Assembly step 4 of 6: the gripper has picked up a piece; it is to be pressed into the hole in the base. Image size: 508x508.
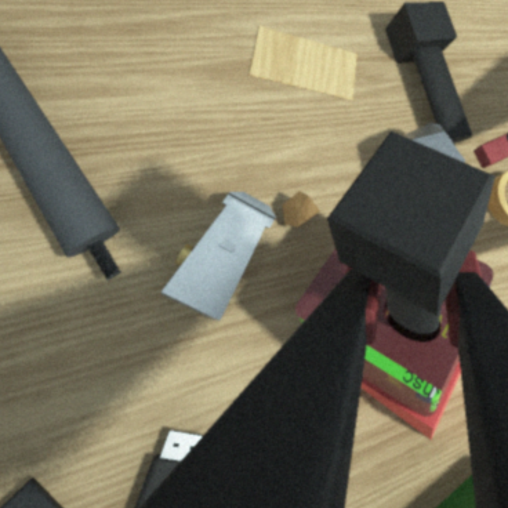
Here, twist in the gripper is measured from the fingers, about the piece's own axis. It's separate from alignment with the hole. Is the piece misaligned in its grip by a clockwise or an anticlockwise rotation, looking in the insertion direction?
Clockwise
